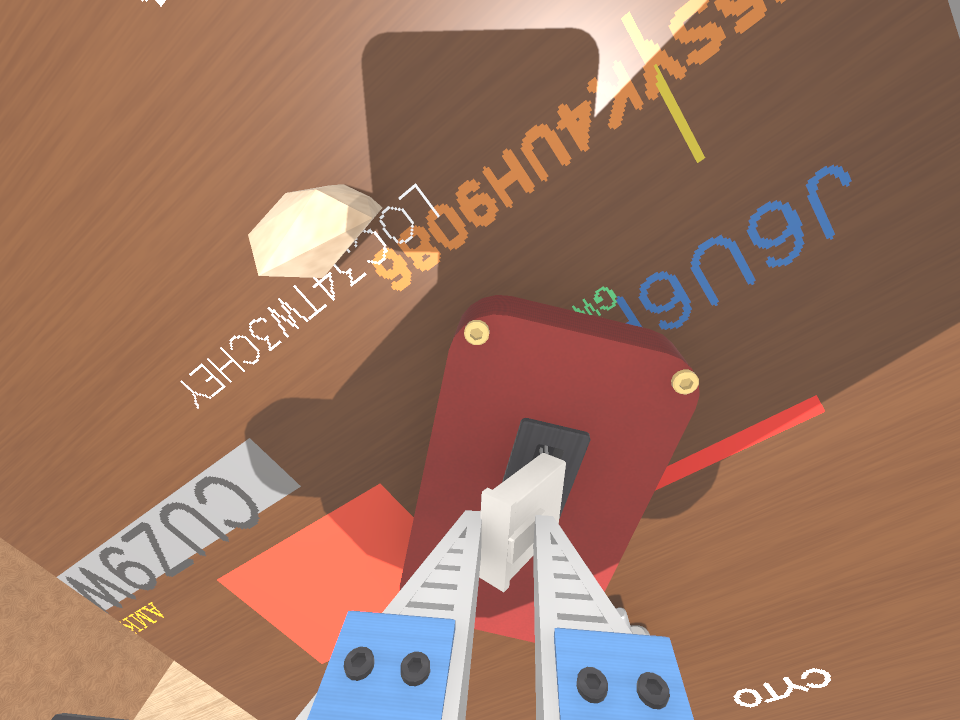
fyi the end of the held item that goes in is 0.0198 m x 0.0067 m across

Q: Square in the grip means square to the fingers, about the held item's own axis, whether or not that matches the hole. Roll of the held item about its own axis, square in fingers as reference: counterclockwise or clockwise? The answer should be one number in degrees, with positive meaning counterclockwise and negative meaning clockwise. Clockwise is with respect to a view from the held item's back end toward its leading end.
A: -3

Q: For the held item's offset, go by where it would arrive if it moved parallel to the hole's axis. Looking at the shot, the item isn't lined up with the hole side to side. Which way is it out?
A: Right

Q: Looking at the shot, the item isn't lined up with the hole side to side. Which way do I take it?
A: Left

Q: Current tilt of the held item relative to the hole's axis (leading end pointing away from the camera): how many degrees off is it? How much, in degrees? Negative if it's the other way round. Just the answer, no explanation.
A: 13

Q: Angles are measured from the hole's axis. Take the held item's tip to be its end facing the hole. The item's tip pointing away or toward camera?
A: away

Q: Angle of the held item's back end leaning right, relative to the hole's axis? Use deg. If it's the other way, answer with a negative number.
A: -31

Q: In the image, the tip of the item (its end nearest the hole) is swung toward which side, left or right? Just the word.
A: right

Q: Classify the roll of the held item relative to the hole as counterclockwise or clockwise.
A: Counterclockwise

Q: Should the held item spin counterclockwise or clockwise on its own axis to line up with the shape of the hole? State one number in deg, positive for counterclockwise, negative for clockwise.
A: -12
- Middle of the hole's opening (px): [540, 477]
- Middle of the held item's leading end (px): [550, 491]
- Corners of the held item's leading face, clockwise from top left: [542, 451], [566, 461], [558, 530], [535, 519]
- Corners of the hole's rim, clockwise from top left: [537, 443], [564, 449], [542, 509], [517, 503]
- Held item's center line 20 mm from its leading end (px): [505, 531]
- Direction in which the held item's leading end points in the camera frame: [0.60, -0.21, 0.77]
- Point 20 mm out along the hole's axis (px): [543, 536]
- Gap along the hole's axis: 5.3 mm
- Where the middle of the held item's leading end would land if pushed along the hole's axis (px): [549, 477]
